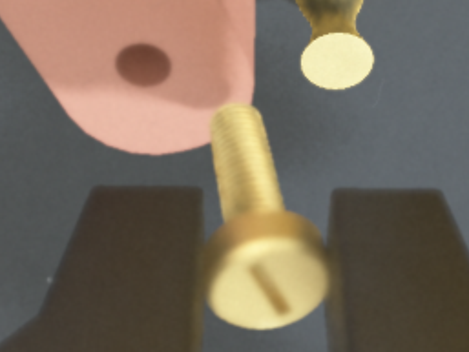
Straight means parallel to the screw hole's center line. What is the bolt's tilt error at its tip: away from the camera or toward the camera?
The tip is off by 5° away from the camera.
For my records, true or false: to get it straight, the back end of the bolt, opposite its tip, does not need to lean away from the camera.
False
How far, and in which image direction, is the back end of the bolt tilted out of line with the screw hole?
8° to the right
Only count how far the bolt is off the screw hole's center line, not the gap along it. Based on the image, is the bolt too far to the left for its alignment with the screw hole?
No
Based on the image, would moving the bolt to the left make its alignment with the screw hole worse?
No
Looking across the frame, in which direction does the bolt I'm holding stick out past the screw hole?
To the right.
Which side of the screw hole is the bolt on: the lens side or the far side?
the far side
